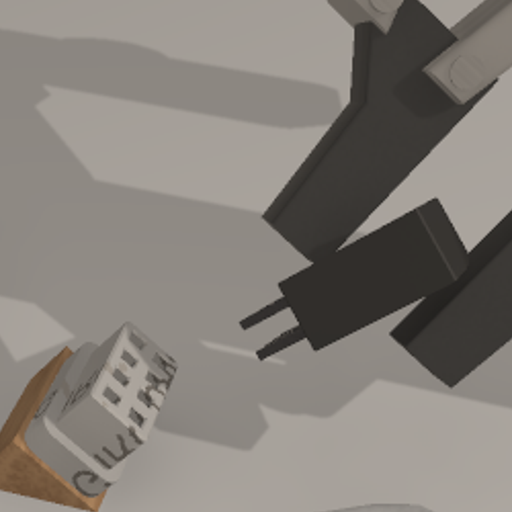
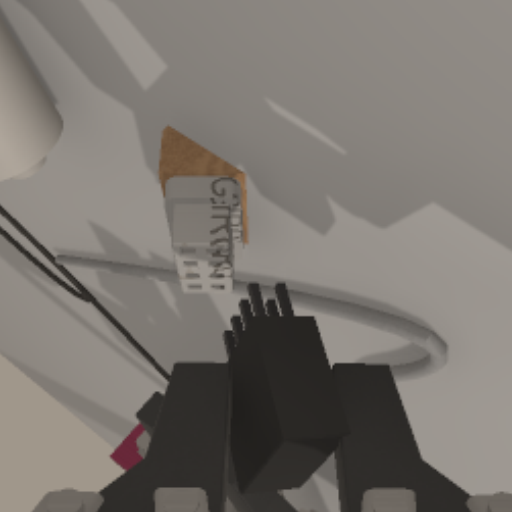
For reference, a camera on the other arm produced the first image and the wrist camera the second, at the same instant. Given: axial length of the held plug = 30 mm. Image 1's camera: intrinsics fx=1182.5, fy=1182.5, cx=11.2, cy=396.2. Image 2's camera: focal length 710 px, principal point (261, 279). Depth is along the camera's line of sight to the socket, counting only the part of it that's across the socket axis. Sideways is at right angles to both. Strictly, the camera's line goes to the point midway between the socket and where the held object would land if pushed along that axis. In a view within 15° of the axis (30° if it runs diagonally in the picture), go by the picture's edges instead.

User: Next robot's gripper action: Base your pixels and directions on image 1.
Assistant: Tilt the held plug's back end 11° toward the top of the picture and 10° to the near side, pivoting on its tip. Twist it 20° counterclockwise, as seen from its back end. Shift the held plug 6.8 mm toward the top of the picture and 13.8 mm to the near side. Then slide it straight in.
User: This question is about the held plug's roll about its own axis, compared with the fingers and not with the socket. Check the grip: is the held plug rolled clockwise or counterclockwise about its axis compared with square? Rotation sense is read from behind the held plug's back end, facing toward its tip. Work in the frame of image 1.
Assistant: clockwise
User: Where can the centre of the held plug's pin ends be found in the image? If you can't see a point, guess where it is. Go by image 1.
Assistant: (263, 331)
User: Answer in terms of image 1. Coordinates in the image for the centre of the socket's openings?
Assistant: (137, 377)
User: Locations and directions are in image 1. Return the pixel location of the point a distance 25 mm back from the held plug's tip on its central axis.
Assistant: (414, 253)
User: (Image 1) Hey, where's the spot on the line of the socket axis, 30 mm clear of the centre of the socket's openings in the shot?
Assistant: (277, 260)
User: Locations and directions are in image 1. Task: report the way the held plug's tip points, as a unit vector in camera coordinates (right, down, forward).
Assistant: [-0.76, 0.43, 0.49]
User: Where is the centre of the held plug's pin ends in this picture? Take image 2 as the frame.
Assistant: (252, 309)
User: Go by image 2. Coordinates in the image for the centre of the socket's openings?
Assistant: (203, 270)
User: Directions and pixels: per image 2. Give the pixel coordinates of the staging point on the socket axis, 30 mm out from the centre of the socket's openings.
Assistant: (196, 413)
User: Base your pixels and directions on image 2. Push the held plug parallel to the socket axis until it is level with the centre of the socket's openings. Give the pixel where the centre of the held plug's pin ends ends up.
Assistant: (253, 242)
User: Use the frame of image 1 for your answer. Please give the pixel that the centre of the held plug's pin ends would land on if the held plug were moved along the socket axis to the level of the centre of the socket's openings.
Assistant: (202, 380)
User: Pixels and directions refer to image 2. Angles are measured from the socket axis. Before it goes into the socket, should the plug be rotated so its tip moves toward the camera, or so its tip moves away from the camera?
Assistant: It should be rotated so its tip moves toward the camera.
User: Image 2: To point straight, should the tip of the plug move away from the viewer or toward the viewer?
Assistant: toward
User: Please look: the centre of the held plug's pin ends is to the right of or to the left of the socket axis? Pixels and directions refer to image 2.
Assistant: right
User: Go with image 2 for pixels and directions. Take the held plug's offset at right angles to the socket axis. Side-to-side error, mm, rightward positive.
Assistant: 9.6 mm
